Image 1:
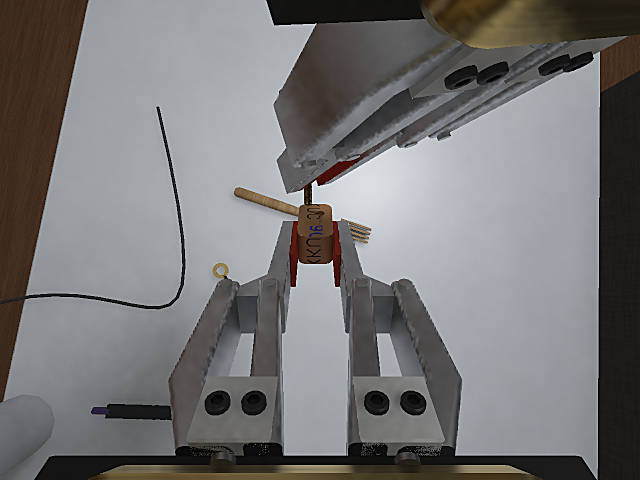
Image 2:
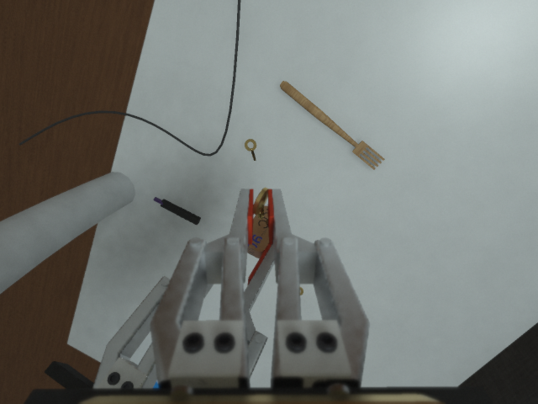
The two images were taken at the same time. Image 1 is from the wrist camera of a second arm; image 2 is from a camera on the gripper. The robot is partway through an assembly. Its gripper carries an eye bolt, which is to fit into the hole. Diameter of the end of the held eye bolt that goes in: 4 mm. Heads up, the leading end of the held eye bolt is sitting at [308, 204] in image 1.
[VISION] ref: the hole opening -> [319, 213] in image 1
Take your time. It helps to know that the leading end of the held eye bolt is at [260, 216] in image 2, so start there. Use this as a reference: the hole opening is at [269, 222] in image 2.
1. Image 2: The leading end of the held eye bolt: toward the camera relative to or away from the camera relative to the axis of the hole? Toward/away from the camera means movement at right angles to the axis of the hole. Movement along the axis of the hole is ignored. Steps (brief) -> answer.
Image 2: tip at [260, 216], hole at [269, 222]
Image 1: tip at [308, 204], hole at [319, 213]
Let g be the gap along the axis, d the offset away from image 2's camera, and s the offset to the right in image 2
s ≈ -5.7 mm
In image 2 it looks 3.3 mm out along the axis: 0.39 g + 0.92 d + 0.03 s = 3.3
In image 1 it looks 4.3 mm out along the axis: 0.86 g + 0.45 d + 0.23 s = 4.3
Solving: g = 5.8 mm, d = 1.3 mm
So: Away
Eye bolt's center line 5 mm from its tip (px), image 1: [307, 195]
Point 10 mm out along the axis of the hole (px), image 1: [319, 195]
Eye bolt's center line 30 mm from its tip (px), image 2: [260, 194]
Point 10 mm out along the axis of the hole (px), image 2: [269, 216]
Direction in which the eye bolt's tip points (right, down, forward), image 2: [-0.01, 0.44, 0.90]
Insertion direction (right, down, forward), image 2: [-0.01, 0.44, 0.90]
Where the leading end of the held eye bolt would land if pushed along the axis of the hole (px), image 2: [260, 220]
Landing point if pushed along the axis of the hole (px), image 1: [308, 214]
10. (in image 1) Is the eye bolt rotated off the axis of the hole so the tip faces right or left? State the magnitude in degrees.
0°
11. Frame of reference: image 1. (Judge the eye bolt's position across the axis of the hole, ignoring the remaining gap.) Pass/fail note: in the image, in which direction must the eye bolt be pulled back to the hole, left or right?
Right
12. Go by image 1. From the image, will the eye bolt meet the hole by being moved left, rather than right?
No
